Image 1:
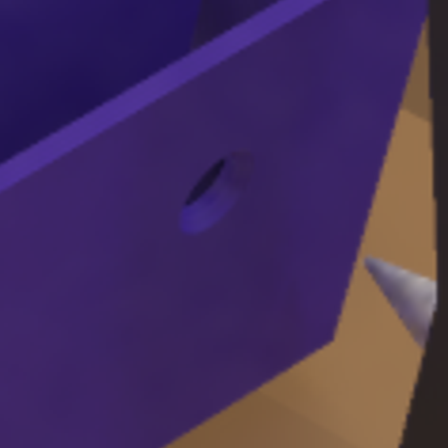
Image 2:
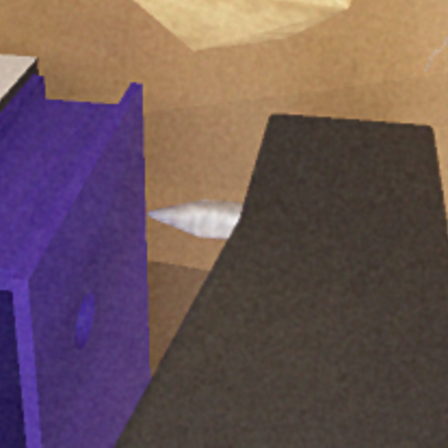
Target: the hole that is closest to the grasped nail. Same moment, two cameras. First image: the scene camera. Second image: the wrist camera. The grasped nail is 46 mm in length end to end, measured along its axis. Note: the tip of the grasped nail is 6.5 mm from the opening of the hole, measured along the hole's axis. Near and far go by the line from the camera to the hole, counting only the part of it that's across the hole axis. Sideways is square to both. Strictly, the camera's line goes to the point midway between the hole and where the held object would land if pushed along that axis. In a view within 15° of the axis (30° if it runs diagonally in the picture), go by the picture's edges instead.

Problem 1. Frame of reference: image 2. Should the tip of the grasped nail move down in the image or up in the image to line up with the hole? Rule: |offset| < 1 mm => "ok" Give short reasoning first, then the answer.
Tip at [148, 213], hole at [85, 319]
Gap along the axis ≈ 6.5 mm
Pushed straight in, it lands at [103, 209]
Its miss has a component of 111.6 px up in the image
Scale that way ≈ 8.09 px/mm
Offset = 111.6 / 8.09 = 13.8 mm
So: Down
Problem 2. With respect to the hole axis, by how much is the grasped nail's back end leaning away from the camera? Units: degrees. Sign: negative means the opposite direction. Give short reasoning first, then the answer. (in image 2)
If it were straight, the grasped nail would be seen about 77° from end-on
It's seen about 77° from end-on
Its back end leans 77 - 77 = 0°
So: 0
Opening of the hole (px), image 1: [217, 192]
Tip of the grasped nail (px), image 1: [366, 260]
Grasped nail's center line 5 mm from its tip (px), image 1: [416, 300]
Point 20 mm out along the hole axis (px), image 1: [421, 357]
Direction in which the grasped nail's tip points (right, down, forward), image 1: [-0.62, -0.62, 0.48]
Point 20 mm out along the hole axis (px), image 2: [234, 333]
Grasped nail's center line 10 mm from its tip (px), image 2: [220, 219]
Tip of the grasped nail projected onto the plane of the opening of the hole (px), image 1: [302, 208]
